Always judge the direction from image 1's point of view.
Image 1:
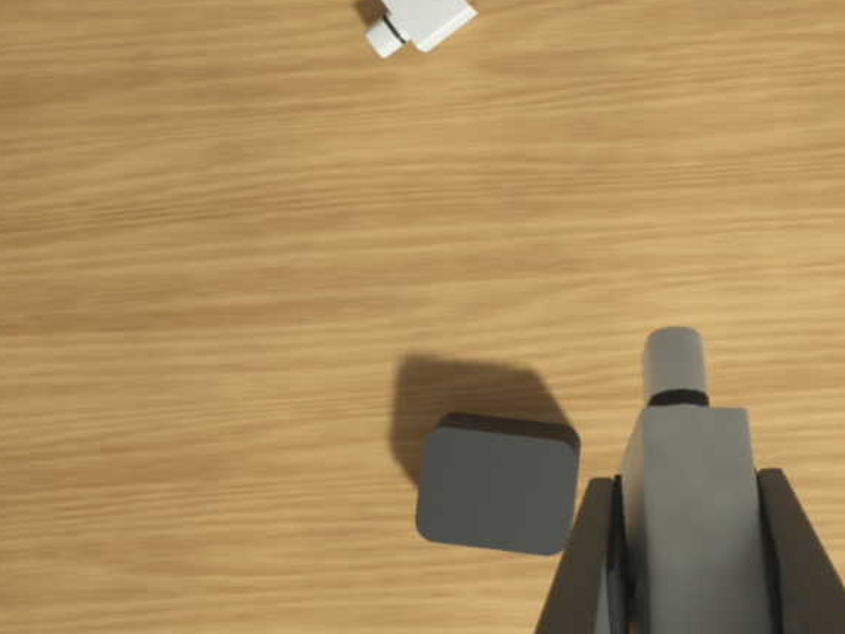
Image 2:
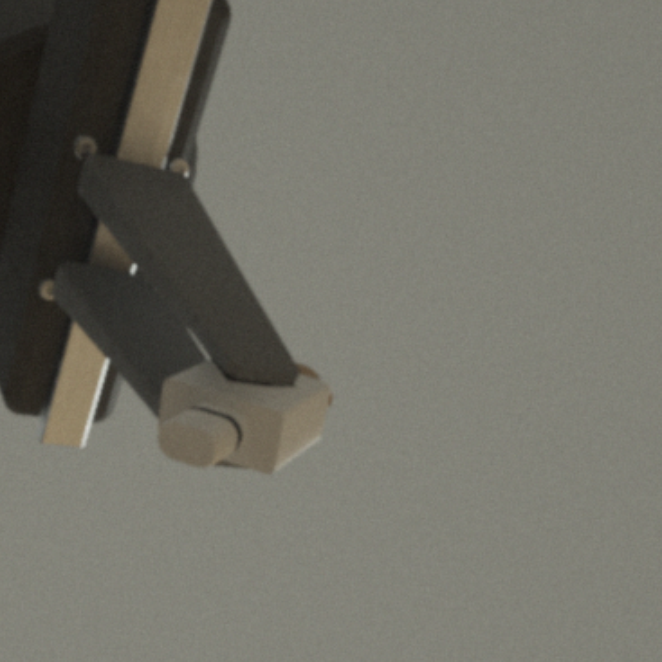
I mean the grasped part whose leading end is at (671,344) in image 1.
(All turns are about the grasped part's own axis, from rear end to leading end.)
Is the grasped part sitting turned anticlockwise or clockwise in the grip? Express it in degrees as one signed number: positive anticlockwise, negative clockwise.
-11
